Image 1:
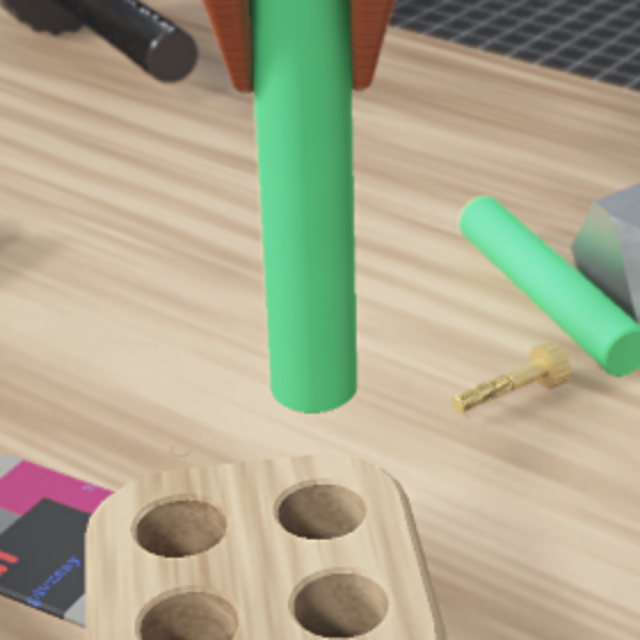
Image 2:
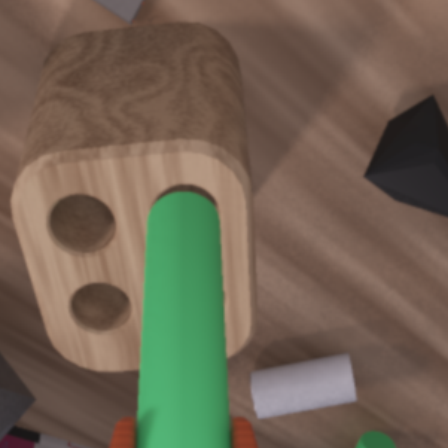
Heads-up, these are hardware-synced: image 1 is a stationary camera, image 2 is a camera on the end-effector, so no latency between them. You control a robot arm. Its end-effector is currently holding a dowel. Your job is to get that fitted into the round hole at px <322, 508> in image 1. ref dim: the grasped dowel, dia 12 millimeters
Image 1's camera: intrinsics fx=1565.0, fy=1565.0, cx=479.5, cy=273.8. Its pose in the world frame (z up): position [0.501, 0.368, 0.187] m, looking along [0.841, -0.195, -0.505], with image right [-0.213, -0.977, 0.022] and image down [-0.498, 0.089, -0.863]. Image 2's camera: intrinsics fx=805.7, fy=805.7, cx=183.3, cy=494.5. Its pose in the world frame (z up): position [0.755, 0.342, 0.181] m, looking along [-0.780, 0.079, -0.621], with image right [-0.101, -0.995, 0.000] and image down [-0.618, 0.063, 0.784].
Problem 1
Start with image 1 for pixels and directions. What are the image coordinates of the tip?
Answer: (314, 390)

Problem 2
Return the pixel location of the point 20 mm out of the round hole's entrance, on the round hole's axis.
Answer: (317, 388)

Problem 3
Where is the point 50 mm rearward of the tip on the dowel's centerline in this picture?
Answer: (301, 54)

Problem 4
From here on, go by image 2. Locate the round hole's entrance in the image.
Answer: (186, 217)

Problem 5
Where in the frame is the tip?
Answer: (183, 222)

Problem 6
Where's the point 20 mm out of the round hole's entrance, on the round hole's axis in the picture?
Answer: (186, 285)

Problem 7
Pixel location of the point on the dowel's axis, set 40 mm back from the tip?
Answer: (183, 398)

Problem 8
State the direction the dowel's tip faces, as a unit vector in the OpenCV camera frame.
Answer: [0.00, -0.79, 0.61]

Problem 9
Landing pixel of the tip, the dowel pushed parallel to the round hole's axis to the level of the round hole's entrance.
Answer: (183, 176)

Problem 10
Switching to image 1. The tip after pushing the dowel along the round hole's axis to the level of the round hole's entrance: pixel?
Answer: (317, 472)

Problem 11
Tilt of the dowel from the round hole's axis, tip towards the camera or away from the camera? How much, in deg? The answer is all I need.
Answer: away, 1 deg

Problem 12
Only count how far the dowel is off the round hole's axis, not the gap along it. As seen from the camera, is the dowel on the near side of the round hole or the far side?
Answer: far

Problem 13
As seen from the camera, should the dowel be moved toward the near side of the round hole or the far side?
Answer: near

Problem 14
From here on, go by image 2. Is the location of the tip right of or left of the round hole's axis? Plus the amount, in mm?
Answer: left, 0.4 mm
